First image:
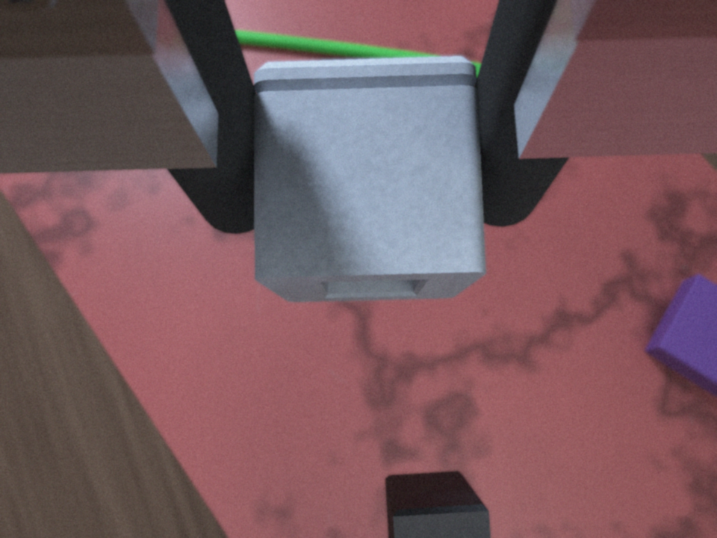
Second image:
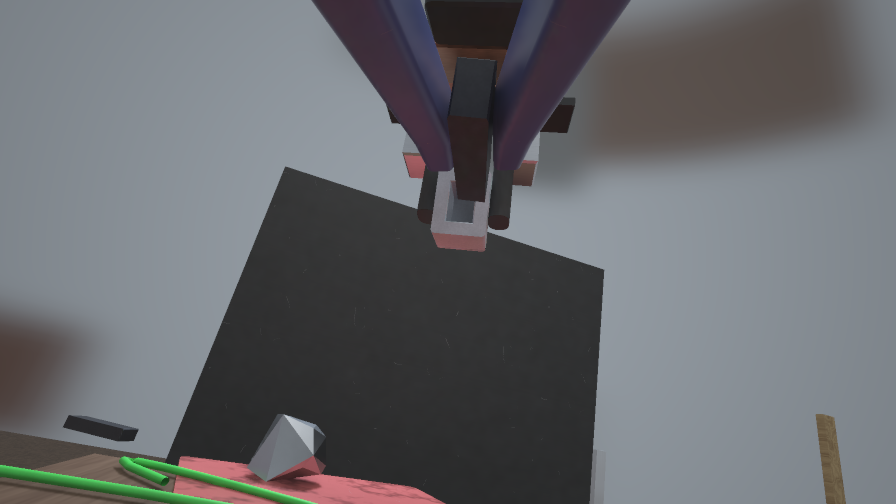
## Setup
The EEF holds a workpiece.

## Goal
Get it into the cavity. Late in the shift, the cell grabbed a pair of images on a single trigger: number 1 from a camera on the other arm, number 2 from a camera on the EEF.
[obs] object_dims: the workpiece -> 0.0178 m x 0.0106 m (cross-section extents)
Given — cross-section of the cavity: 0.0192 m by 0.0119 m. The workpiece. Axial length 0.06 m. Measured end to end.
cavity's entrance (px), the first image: (370, 289)
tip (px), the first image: (431, 488)
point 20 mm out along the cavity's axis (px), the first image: (374, 452)
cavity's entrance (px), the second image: (461, 201)
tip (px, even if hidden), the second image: (474, 180)
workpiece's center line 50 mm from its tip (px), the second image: (472, 109)
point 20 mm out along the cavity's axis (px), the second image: (458, 182)
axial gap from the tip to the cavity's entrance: 24.5 mm
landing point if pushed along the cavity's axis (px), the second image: (476, 204)
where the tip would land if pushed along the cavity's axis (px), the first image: (423, 289)
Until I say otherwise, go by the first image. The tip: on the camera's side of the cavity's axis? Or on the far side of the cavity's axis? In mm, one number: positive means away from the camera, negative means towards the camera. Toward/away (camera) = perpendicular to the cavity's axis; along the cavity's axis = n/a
1.1
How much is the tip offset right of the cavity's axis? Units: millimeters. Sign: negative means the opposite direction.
6.8
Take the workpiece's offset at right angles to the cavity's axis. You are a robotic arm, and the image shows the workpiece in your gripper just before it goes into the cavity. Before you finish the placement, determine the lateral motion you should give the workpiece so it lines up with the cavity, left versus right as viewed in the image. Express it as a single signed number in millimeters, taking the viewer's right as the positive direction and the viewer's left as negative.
-6.8 mm
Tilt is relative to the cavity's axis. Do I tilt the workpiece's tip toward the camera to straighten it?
No.
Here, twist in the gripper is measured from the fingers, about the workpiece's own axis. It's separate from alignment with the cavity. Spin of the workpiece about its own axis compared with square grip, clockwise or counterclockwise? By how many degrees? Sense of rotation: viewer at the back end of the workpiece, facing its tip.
clockwise, 8.2°
